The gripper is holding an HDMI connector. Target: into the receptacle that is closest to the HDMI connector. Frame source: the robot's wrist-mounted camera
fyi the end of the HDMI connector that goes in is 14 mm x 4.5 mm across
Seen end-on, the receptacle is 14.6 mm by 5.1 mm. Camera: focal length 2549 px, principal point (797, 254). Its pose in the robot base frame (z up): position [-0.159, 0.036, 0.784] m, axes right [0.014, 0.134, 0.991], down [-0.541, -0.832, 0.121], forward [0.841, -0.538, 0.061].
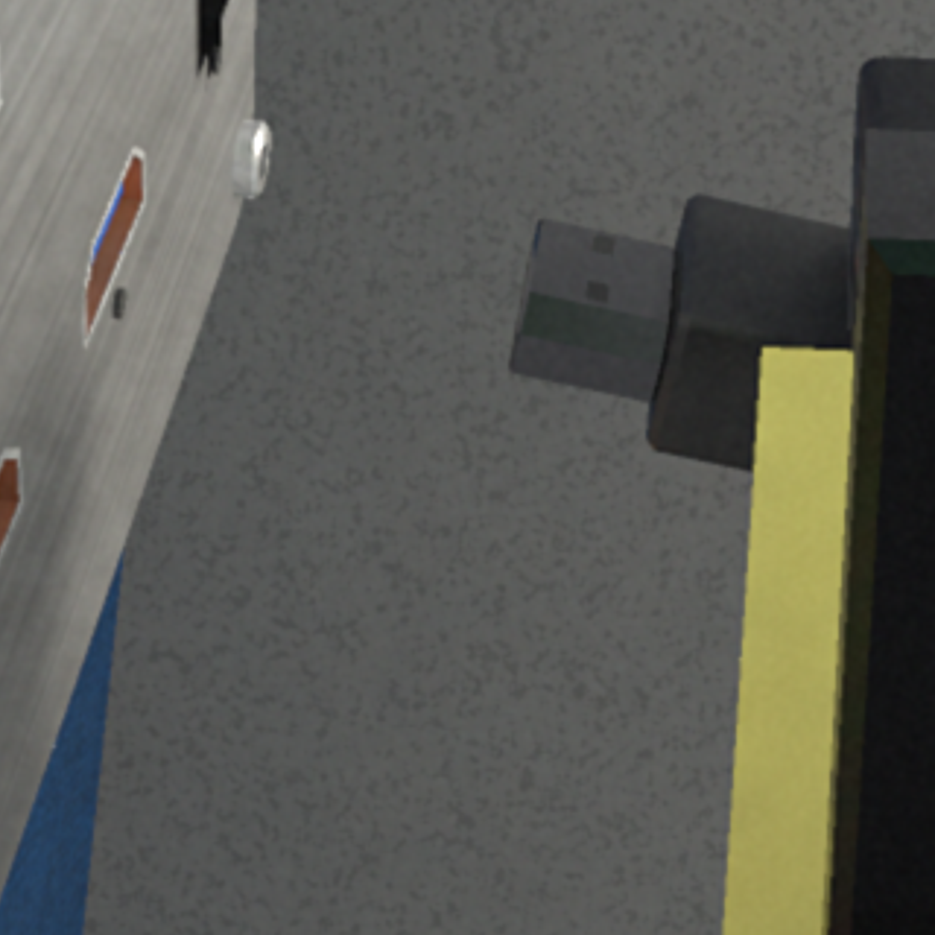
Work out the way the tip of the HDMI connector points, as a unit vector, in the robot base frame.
[0.00, 0.12, -0.99]
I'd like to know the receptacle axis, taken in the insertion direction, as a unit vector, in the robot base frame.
[0.00, 0.00, -1.00]
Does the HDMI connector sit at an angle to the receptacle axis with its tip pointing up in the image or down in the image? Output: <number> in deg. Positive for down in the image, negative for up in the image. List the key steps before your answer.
Tip at (524, 284)
10 mm back along its center line: (683, 319)
If it were straight, that would be at (686, 303)
The difference has a component of 16.0 px down in the image
At about 16.18 px/mm, that's 16.0 / 16.18 = 1.0 mm
Its tail end leans asin(1.0 / 10) = 6° that way, so its tip points up in the image
Answer: -6
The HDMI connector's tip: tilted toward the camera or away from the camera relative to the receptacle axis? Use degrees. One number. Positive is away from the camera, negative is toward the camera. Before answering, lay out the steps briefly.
If it were straight, the HDMI connector would be seen about 88° from end-on
It's seen about 91° from end-on
Its tail end leans 91 - 88 = 3° away from the camera, so its tip points toward the camera
Answer: -3
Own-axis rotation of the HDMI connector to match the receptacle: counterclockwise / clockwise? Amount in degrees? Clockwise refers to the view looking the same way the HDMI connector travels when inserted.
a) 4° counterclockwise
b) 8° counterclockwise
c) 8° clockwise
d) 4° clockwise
b
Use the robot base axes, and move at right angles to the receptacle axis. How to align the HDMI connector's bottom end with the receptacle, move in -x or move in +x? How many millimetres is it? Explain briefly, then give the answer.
Move down in the image ≈ -0.1 mm, along [-0.56, -0.83, 0.00]
Move away from the camera ≈ 0.1 mm, along [0.83, -0.56, 0.00]
x: -0.1 × -0.56 + 0.1 × 0.83 = 0.1 mm
Answer: +x, 0.1 mm
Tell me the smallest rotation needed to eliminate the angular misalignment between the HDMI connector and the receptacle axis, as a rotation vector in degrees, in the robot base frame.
[-7, 0, 0]
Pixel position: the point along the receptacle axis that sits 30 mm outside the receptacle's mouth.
(604, 292)
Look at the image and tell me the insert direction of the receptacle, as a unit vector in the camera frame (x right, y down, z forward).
[-0.99, -0.12, -0.06]
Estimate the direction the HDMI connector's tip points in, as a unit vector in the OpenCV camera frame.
[-0.97, -0.22, -0.12]
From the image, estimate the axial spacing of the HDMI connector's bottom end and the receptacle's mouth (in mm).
25.1 mm
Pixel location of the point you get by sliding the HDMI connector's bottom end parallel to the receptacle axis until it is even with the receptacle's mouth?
(113, 234)
